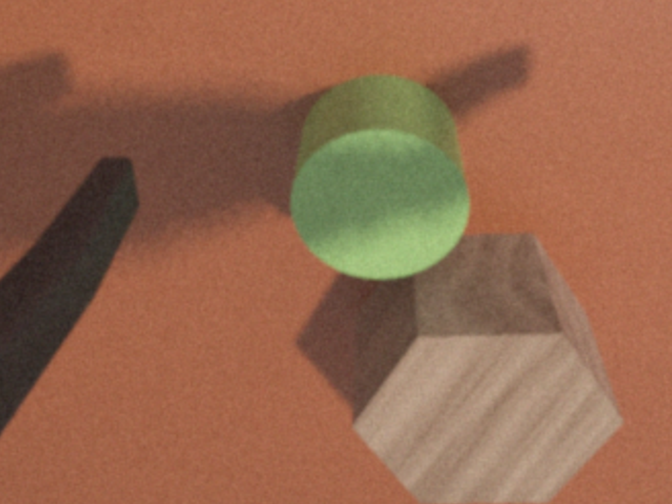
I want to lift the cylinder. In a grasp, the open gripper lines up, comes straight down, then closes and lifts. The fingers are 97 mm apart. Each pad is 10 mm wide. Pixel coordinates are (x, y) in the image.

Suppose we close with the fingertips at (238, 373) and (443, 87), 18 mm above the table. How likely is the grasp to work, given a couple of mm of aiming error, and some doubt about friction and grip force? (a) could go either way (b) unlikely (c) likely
c
